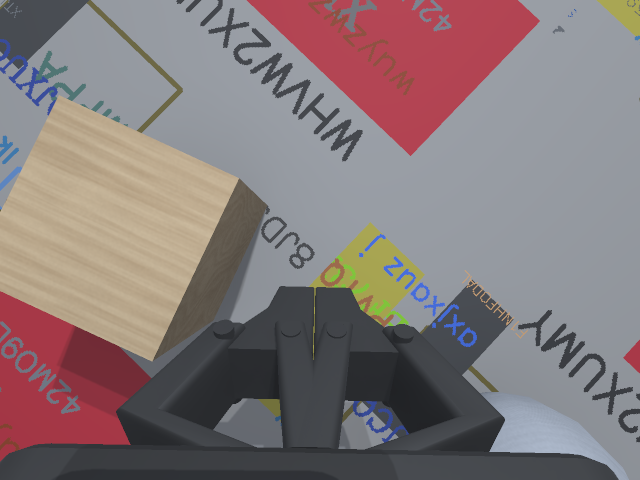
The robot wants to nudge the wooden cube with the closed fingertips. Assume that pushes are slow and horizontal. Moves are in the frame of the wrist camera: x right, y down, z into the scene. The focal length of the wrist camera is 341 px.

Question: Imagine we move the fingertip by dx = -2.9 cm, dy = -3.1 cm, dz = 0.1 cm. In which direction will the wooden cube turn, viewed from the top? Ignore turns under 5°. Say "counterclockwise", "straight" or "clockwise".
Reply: counterclockwise
